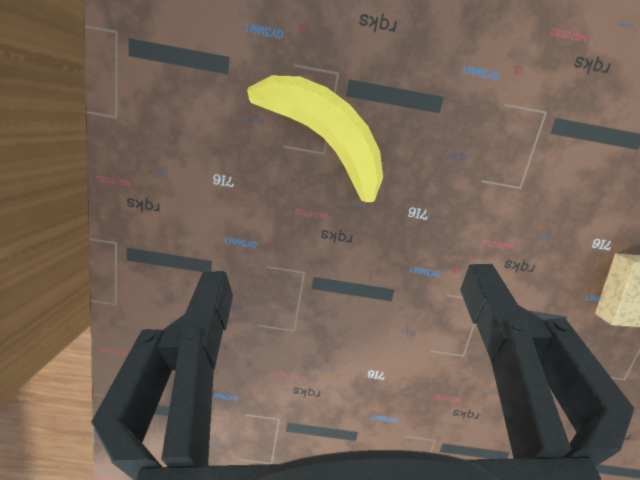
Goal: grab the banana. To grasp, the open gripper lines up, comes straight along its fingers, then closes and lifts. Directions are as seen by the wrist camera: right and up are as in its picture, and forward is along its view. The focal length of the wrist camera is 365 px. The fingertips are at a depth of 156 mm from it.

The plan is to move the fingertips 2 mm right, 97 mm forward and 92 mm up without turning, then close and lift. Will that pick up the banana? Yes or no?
No
